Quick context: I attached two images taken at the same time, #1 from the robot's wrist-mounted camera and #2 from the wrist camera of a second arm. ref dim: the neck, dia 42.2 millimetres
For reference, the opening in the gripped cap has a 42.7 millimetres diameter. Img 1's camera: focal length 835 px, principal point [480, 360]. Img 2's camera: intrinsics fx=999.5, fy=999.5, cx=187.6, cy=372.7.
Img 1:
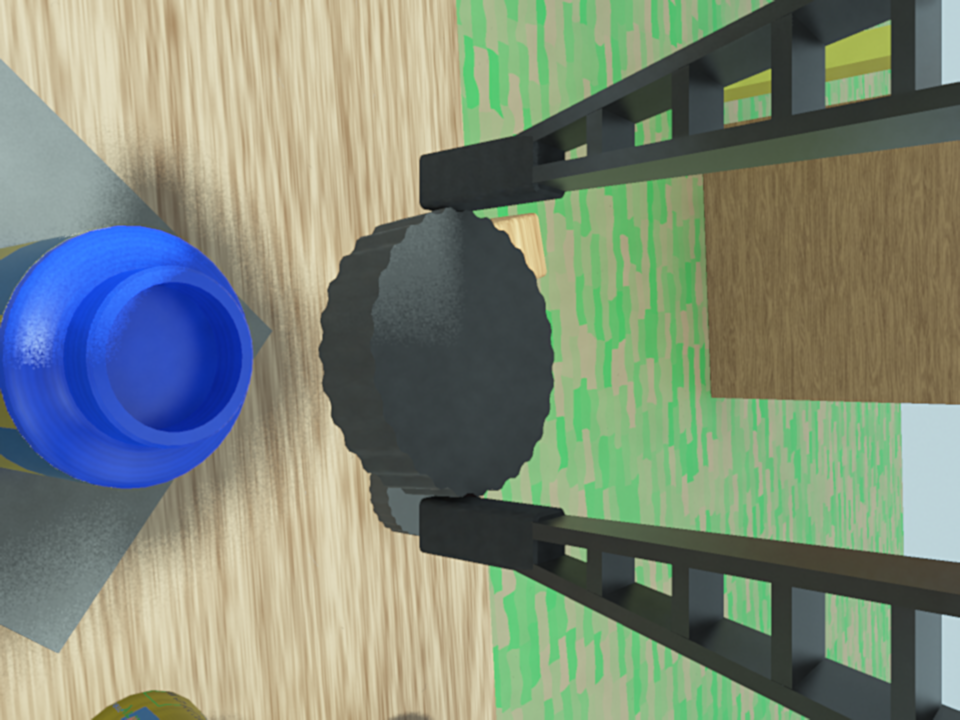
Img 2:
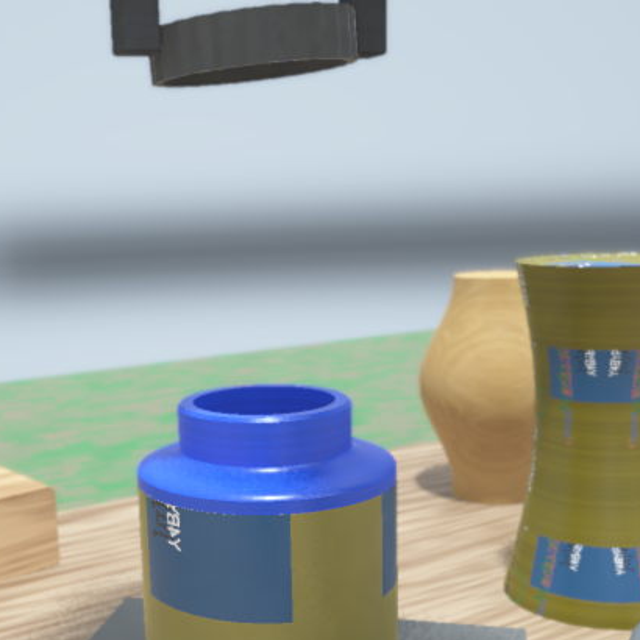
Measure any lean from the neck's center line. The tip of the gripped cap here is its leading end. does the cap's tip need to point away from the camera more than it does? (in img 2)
no

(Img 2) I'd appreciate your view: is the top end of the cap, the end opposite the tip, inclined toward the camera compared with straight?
Yes

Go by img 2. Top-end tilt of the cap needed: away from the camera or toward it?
The top end needs tilting 2° away from the camera.

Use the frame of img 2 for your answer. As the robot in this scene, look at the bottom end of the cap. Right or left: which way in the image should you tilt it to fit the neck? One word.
left
